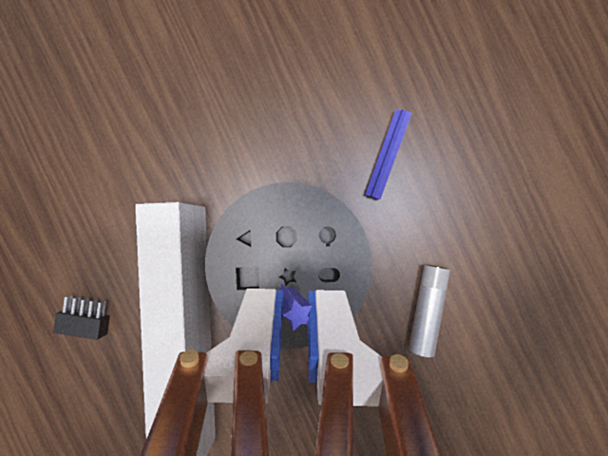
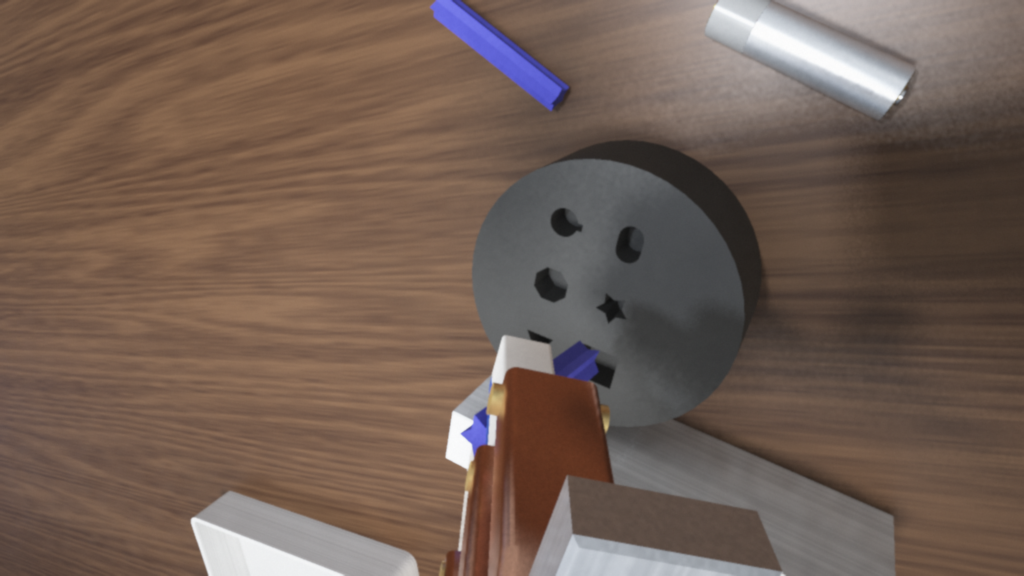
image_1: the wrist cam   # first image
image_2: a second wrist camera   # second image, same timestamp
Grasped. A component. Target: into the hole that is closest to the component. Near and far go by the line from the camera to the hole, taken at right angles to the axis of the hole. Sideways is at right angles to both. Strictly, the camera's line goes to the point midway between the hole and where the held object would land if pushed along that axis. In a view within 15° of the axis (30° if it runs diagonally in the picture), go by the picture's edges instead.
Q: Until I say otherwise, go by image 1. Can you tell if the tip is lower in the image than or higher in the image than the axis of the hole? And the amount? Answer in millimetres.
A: lower, 3.5 mm

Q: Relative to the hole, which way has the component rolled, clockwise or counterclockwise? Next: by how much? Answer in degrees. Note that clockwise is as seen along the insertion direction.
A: clockwise, 4 deg

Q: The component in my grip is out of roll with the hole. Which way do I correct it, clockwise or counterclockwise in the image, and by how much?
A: Counterclockwise, by 4°.

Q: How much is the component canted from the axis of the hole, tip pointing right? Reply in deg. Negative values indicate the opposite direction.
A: -9

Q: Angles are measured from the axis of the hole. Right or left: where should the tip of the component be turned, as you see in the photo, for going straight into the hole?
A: right

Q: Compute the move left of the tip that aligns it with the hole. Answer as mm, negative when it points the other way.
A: +0.4

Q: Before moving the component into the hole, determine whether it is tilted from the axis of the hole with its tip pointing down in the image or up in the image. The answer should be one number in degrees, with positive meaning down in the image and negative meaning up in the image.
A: +3

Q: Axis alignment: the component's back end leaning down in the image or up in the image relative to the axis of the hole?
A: up
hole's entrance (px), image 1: x=288, y=276
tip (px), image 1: x=284, y=294
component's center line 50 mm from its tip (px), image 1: x=298, y=314
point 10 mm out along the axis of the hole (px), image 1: x=286, y=279
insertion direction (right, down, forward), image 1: [0.04, -0.01, 1.00]
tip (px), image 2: x=584, y=358
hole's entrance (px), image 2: x=612, y=308
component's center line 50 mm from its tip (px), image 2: x=485, y=436
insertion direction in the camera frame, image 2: [0.46, -0.35, 0.81]
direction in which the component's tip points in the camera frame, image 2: [0.47, -0.20, 0.86]
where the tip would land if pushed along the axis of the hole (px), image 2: x=623, y=312
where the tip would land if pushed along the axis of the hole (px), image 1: x=289, y=283
